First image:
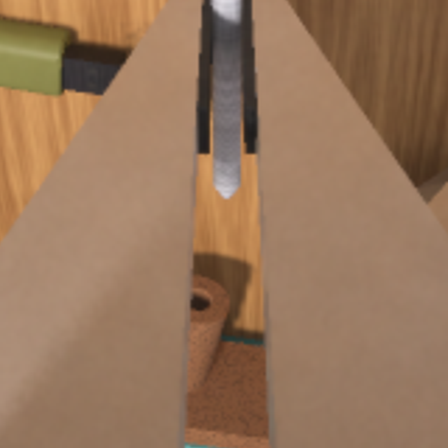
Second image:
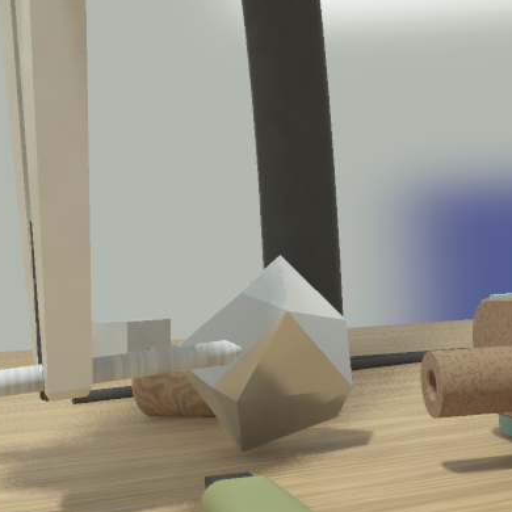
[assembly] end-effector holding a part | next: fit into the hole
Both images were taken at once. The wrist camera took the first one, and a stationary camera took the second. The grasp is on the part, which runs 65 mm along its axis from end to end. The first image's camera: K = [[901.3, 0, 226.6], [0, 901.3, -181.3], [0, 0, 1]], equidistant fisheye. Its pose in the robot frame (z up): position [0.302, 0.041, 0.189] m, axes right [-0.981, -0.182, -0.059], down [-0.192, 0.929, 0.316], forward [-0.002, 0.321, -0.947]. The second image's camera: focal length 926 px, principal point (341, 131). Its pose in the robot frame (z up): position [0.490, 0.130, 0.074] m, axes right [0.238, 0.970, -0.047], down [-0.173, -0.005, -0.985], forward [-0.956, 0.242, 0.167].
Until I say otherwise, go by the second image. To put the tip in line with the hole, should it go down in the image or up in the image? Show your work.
Tip at (240, 350), hole at (431, 384)
Gap along the axis ≈ 42.7 mm
Pushed straight in, it lands at (429, 338)
Its miss has a component of 46.0 px up in the image
Scale that way ≈ 4.6 px/mm
Offset = 46.0 / 4.6 = 10.0 mm
Answer: down

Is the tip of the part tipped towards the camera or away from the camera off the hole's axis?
away

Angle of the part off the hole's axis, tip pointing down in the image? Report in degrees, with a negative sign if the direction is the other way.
-4
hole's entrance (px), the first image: (197, 299)
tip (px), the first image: (227, 195)
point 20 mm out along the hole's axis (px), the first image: (213, 240)
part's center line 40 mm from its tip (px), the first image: (227, 7)
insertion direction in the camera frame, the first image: [-0.18, 0.93, 0.32]
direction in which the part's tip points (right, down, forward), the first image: [0.00, 0.97, 0.26]
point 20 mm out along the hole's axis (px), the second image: (344, 391)
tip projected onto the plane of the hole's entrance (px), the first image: (190, 332)

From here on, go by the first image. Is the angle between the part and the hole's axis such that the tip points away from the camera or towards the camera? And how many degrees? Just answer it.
towards, 2 degrees

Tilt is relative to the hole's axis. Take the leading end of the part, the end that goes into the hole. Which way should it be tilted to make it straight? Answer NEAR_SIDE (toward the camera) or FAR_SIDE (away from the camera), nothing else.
FAR_SIDE
